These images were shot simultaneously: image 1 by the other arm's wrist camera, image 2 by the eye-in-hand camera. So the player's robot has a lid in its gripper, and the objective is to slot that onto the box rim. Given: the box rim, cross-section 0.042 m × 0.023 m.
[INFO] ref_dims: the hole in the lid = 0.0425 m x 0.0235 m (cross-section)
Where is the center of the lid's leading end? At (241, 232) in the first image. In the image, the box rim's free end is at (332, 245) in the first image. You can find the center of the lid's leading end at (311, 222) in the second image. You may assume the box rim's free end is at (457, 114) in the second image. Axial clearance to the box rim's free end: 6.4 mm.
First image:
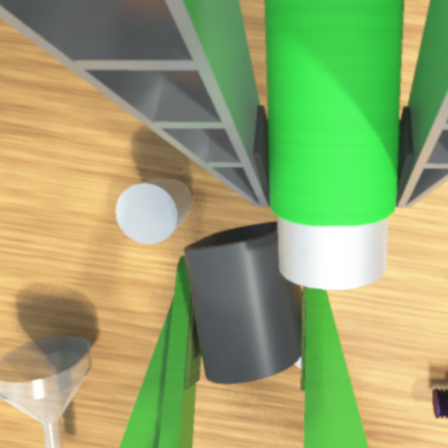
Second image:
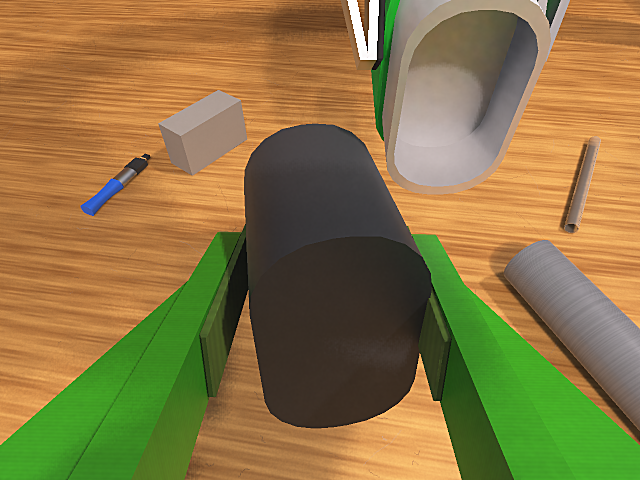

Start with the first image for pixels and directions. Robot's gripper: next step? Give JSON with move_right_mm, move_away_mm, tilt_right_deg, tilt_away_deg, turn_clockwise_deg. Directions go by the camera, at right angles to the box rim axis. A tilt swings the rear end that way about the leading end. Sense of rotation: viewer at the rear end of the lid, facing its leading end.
{"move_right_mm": 23.5, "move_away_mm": -26.3, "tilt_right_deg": -8, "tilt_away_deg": 15, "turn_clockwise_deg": 0}
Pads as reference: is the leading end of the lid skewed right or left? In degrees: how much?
9.9 degrees left
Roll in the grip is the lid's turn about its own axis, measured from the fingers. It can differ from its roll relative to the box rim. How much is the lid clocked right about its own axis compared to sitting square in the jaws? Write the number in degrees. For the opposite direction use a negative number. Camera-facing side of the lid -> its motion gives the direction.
-1.2
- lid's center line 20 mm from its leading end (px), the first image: (253, 300)
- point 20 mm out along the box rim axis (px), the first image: (332, 320)
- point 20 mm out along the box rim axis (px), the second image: (479, 197)
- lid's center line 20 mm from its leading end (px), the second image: (327, 288)
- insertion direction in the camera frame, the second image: [0.02, -0.80, 0.60]
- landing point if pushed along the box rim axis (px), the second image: (312, 200)
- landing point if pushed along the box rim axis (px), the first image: (241, 211)
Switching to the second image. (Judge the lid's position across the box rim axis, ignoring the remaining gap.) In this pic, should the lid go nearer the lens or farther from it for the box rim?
Nearer
